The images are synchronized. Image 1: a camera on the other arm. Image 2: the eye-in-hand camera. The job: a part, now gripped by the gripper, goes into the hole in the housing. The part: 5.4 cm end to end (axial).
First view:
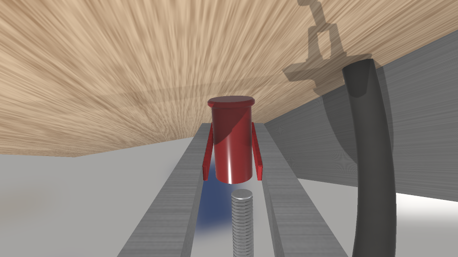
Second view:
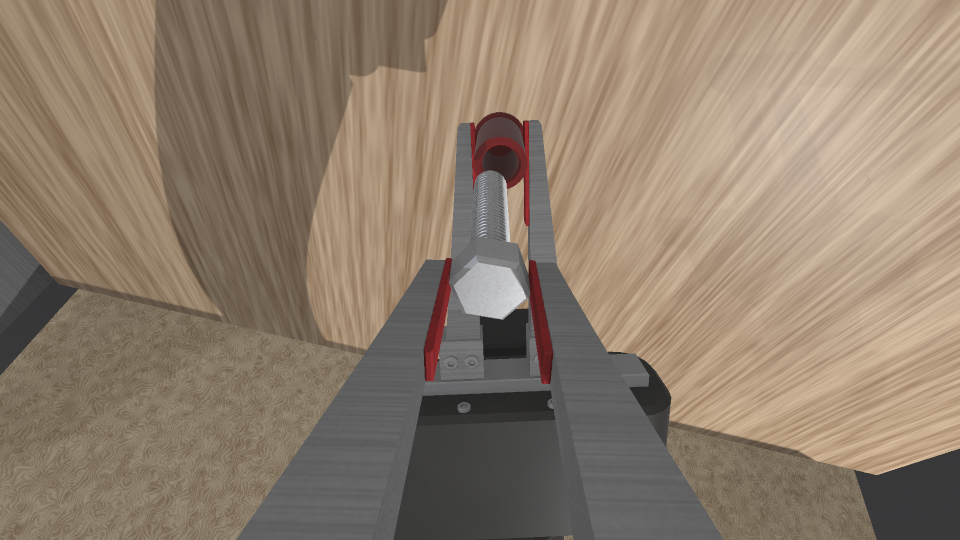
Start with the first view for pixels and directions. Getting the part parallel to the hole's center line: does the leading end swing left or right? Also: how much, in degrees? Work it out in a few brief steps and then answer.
Leading end at (241, 193)
30 mm back along its center line: (243, 252)
If it were straight, that would be at (243, 247)
The difference has a component of 0.4 px left
At about 2.08 px/mm, that's 0.4 / 2.08 = 0.2 mm
Its back end leans asin(0.2 / 30) = 0° that way
Answer: 0°
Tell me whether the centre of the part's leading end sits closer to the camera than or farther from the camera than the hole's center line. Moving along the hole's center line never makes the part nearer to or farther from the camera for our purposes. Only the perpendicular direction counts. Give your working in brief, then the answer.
The first view: leading end at (241, 193), hole at (234, 174)
The second view: leading end at (490, 185), hole at (500, 164)
Let g be the gap along the axis, d the offset away from the first view's camera, and s the offset to the right in the first view
s ≈ 3.2 mm
In the first view it looks 8.5 mm out along the axis: 0.89 g - 0.46 d + 0.01 s = 8.5
In the second view it looks 6.1 mm out along the axis: 0.27 g - 0.96 d = 6.1
Solving: g = 7.3 mm, d = -4.3 mm
Answer: closer
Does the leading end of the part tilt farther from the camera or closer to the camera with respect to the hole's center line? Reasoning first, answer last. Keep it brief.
Leading end at (241, 193)
30 mm back along its center line: (243, 252)
If it were straight, that would be at (243, 247)
The difference has a component of 5.7 px closer to the camera
At about 1.66 px/mm, that's 5.7 / 1.66 = 3.4 mm
Its back end leans asin(3.4 / 30) = 7° that way, so its leading end points farther from the camera
Answer: farther
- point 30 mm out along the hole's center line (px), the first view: (236, 228)
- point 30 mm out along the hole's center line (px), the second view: (501, 195)
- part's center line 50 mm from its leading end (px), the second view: (490, 281)
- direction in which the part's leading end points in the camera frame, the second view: [0.01, -0.57, 0.82]
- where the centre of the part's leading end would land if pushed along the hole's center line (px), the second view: (490, 177)
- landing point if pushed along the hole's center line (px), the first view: (241, 178)
